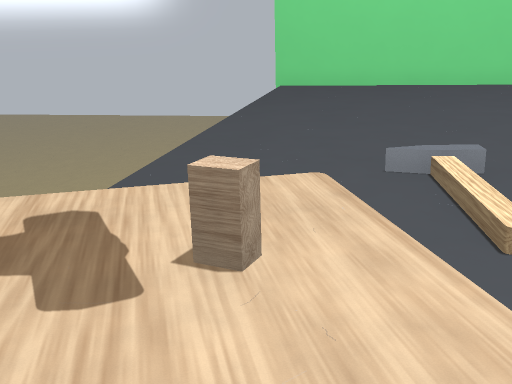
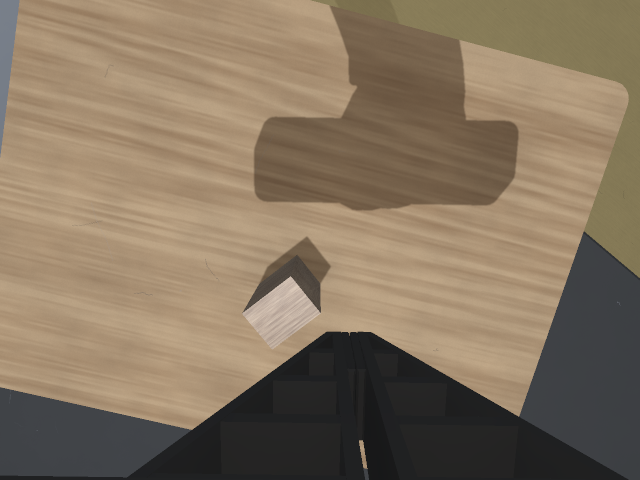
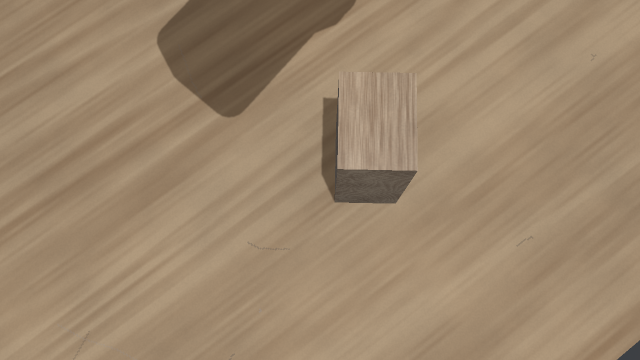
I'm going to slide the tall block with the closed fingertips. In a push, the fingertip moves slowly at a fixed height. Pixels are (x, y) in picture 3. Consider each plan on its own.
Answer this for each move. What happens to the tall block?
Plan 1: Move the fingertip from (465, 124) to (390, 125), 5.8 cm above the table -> It starts to tip over.
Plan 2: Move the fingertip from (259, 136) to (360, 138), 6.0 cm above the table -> It starts to tip over.
